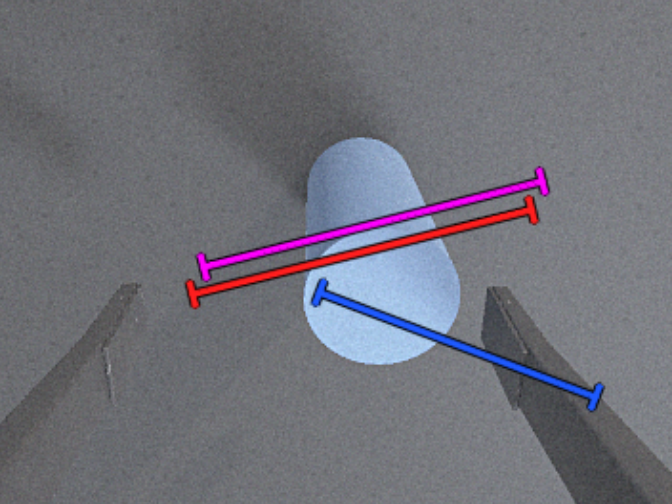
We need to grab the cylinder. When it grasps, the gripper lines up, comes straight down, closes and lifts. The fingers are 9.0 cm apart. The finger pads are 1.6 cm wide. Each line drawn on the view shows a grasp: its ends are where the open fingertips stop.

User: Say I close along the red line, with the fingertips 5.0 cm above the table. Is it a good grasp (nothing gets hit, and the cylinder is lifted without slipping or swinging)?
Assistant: Yes.
